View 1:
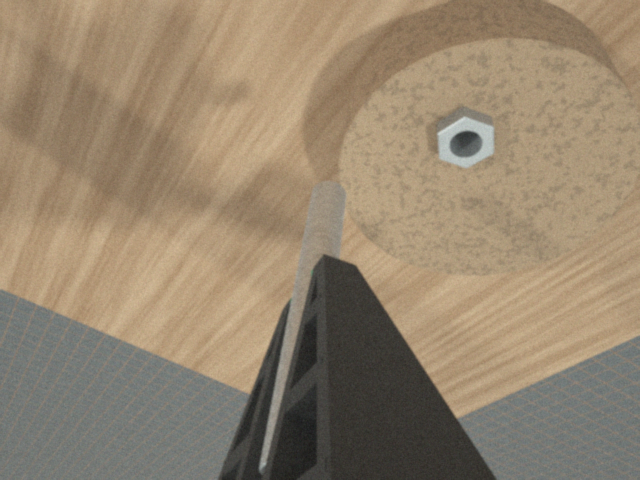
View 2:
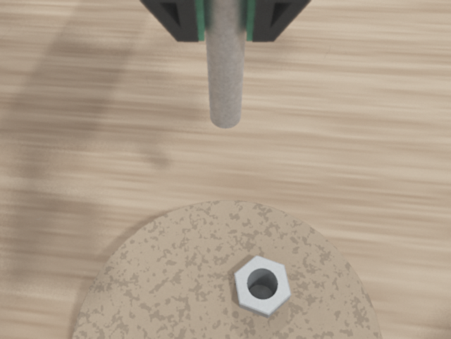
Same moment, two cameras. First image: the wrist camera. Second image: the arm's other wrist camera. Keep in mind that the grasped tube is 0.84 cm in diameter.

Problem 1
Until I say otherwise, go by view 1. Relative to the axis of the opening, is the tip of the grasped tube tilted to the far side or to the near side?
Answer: far side

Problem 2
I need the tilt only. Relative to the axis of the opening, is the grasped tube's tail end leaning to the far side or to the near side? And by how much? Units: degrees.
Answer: 2° to the near side

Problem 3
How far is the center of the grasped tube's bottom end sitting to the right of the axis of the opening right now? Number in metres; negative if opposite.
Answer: -0.0358

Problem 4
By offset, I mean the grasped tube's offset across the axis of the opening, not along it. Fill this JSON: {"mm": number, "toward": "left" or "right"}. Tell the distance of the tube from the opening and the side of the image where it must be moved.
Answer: {"mm": 35.8, "toward": "right"}

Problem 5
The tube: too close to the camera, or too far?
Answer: Too close

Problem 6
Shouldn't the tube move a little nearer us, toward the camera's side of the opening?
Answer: No

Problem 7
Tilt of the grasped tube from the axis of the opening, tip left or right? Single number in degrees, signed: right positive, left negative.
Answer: -1

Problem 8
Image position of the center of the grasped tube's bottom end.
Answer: (329, 194)

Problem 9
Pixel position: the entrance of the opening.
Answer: (465, 144)

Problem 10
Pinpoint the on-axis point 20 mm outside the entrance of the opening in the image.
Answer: (471, 187)

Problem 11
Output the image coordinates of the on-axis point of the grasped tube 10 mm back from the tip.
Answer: (325, 221)

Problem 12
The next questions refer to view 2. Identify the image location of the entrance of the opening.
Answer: (262, 283)

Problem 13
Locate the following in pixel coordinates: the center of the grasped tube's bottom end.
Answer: (225, 115)

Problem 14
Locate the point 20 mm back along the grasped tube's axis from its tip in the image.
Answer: (225, 62)

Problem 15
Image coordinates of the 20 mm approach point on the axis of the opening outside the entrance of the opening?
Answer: (265, 265)

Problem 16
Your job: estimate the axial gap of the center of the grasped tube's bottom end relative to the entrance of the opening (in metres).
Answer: 0.0366

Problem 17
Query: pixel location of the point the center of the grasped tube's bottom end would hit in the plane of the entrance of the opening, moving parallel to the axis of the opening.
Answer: (229, 178)

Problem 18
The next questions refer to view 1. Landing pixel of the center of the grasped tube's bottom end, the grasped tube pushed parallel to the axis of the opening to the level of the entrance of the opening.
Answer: (342, 114)

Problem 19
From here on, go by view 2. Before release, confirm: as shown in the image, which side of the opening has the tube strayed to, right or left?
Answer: Left
